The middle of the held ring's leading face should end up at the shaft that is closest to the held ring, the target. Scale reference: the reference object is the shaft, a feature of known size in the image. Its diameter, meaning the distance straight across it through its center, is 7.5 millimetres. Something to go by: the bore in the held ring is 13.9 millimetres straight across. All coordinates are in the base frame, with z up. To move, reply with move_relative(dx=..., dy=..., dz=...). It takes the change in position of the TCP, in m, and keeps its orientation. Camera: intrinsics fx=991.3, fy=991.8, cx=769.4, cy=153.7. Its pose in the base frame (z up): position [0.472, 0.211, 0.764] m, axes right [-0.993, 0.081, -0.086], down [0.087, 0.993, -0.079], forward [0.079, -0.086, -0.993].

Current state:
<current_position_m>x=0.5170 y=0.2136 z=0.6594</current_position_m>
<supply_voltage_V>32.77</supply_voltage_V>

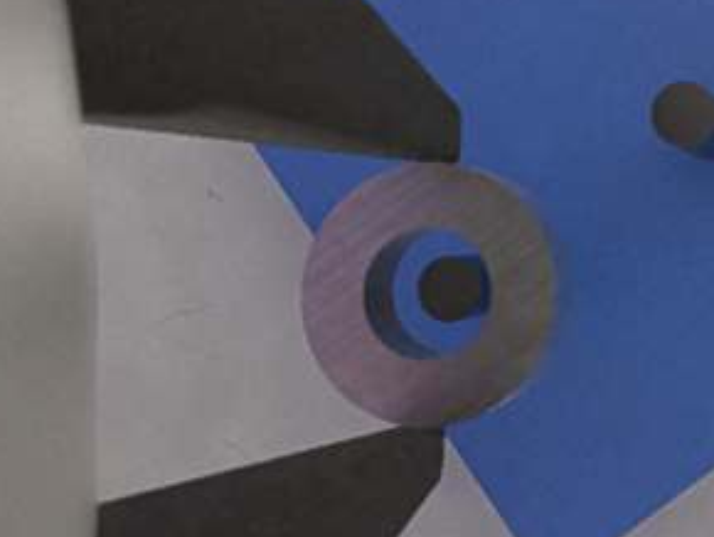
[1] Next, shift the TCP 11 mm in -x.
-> move_relative(dx=-0.0110, dy=0.0000, dz=0.0000)
